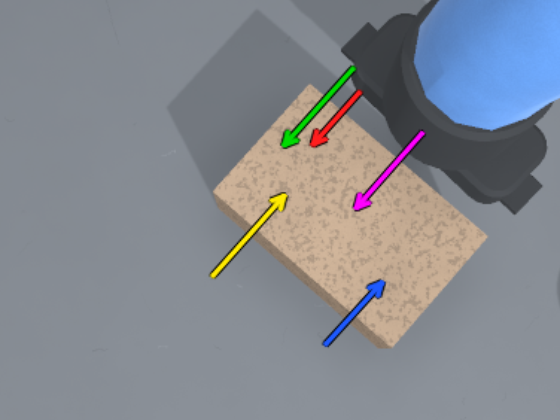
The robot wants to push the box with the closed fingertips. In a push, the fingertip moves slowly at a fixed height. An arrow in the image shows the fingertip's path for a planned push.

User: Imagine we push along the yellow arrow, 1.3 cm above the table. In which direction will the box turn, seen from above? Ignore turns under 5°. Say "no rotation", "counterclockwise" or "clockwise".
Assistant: clockwise
